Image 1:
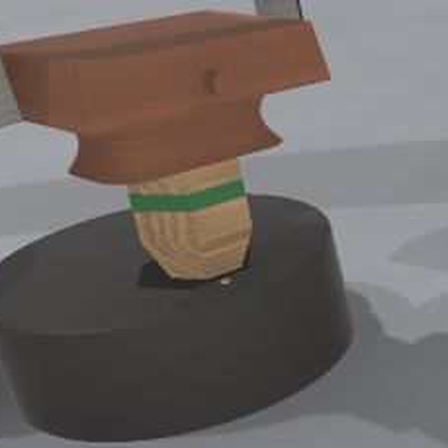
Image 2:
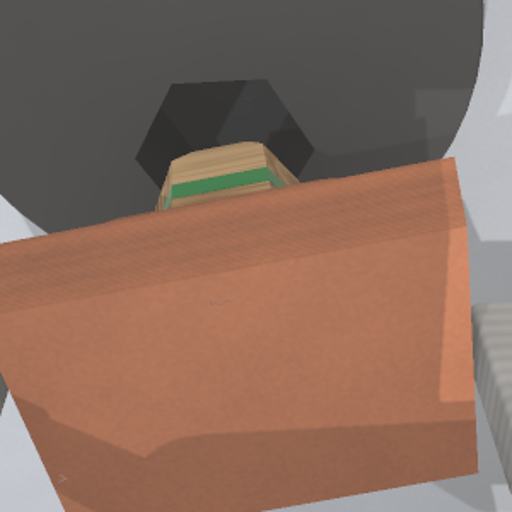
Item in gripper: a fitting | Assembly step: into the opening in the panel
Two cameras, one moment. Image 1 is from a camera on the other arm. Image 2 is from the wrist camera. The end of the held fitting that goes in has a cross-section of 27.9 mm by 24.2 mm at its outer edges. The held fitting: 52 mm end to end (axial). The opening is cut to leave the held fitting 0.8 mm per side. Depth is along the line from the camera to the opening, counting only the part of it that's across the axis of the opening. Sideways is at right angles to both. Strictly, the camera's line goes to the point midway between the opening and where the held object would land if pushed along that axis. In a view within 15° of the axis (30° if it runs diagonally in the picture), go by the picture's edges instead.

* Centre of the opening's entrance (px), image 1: [194, 266]
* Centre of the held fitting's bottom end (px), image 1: [205, 266]
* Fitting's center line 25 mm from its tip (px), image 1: [180, 160]
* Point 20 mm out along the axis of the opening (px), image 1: [169, 185]
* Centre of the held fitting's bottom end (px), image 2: [229, 187]
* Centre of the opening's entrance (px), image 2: [224, 154]
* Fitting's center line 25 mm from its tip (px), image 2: [238, 274]
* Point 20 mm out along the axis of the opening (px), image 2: [222, 219]
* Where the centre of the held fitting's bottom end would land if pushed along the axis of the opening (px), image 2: [229, 183]
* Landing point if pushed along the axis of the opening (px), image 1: [207, 271]
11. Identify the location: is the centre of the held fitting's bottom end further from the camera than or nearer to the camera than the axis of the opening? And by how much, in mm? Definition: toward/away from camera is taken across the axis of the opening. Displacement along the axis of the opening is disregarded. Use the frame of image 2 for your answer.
5.6 mm further
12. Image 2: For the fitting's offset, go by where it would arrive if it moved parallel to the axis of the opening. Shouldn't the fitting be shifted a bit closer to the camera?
Yes
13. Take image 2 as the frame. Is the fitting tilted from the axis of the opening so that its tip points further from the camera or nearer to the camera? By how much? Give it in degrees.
0°
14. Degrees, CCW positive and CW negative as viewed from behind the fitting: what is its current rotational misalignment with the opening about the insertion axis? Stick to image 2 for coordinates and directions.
7°
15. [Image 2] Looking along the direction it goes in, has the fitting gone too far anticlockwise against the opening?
Yes
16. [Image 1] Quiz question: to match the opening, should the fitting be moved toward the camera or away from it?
Away from it
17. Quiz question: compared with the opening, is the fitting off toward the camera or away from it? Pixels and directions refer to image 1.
Toward it
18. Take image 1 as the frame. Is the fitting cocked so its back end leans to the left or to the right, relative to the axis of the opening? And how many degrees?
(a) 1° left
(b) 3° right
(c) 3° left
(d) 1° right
b
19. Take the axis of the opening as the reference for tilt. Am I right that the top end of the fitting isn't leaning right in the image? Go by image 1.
No
